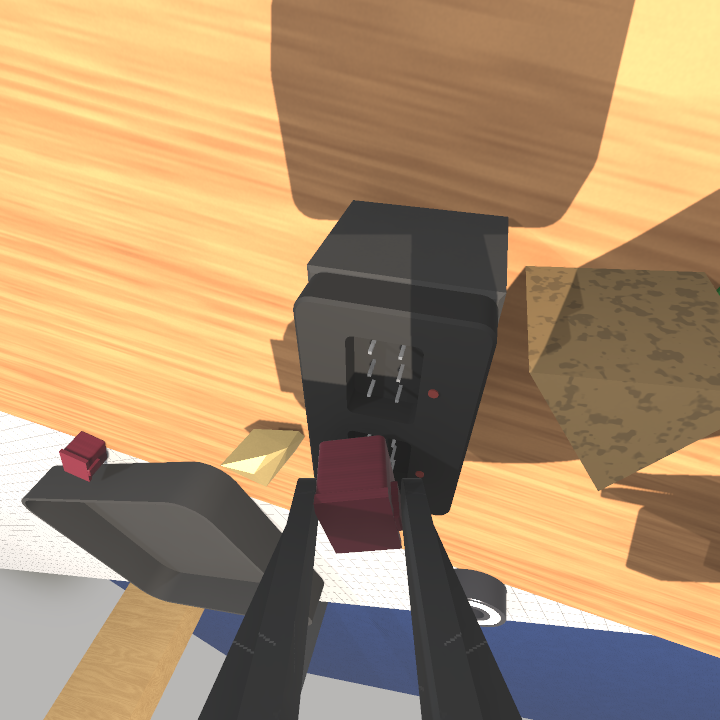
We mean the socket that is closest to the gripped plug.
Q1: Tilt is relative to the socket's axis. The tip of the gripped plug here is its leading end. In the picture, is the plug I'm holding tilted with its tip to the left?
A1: Yes

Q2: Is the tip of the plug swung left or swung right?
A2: It's swung left.

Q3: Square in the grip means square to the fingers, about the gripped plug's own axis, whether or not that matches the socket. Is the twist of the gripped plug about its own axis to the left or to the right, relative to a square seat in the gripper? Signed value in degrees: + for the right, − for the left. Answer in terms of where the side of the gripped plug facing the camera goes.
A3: -10

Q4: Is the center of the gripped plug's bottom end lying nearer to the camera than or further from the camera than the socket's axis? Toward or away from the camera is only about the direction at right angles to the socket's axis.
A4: Nearer

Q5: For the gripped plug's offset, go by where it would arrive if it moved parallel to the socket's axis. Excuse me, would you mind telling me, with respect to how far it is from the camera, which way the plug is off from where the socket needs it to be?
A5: Too near the camera

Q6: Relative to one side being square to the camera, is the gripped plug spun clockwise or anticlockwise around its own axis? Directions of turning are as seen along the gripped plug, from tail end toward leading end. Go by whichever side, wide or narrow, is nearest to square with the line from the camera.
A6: Anticlockwise

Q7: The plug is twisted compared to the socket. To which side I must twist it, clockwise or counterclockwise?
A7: Clockwise

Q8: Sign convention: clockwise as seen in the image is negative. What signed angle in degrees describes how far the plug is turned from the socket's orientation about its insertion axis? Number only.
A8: 10

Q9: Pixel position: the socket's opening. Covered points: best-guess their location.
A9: [377, 463]

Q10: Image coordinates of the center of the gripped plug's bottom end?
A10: [359, 464]

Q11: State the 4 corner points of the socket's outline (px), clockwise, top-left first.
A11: [347, 429], [411, 443], [404, 494], [349, 481]

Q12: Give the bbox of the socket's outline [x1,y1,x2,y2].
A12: [347, 429, 411, 494]

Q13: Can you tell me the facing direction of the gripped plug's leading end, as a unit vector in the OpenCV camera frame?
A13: [0.00, -0.68, 0.73]

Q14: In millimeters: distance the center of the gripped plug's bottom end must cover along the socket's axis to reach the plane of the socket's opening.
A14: 3.1 mm

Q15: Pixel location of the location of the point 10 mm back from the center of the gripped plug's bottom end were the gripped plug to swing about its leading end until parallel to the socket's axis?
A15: [347, 502]

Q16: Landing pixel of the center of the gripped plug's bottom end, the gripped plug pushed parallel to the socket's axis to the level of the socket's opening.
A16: [363, 453]

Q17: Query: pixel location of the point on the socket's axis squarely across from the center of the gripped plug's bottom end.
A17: [374, 474]
